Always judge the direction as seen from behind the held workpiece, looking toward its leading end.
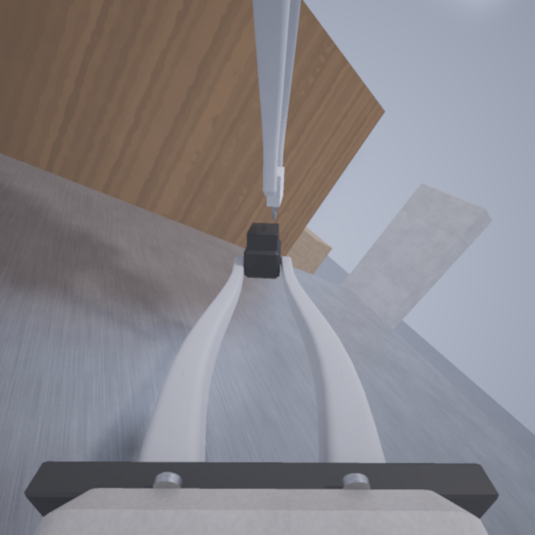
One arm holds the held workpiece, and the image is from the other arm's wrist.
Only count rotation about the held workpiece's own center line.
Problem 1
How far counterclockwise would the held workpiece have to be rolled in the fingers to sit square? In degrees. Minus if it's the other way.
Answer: 0
